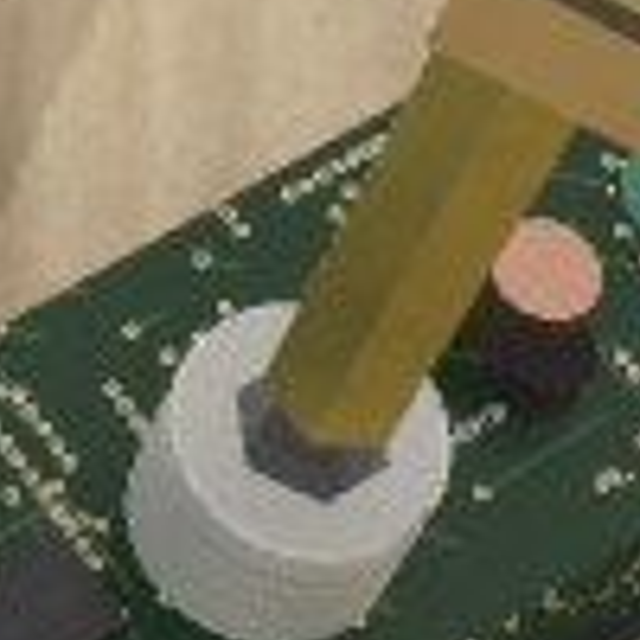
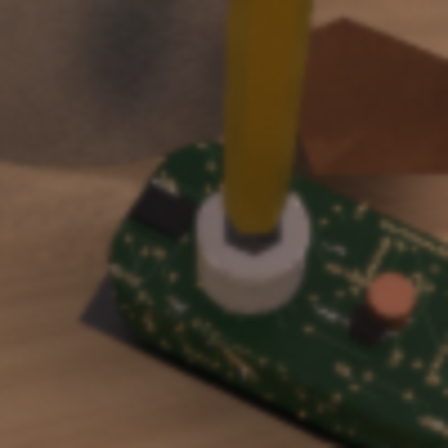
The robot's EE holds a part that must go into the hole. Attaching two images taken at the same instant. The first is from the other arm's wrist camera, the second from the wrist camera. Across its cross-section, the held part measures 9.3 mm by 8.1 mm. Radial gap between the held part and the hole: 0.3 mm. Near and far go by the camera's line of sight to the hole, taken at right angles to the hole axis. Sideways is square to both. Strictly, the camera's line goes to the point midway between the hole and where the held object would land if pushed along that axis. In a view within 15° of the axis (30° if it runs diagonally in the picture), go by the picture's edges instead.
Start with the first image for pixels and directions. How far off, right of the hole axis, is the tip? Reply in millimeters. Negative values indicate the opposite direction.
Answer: 0
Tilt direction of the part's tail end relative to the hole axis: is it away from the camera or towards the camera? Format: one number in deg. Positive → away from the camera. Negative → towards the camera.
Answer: 0
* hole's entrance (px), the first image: (312, 427)
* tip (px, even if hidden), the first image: (336, 385)
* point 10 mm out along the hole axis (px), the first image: (356, 348)
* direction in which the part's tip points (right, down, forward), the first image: [-0.17, 0.50, 0.85]
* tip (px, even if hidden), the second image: (254, 209)
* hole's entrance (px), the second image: (253, 227)
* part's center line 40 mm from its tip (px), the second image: (268, 35)
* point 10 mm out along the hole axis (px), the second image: (255, 193)
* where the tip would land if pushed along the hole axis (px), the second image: (252, 228)
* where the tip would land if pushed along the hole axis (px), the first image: (312, 428)
